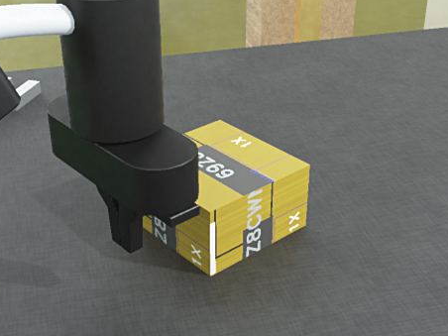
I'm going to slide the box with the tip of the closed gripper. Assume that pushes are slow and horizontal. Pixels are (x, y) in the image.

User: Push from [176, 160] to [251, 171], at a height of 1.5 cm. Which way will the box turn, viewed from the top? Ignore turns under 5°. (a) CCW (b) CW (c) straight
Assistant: b
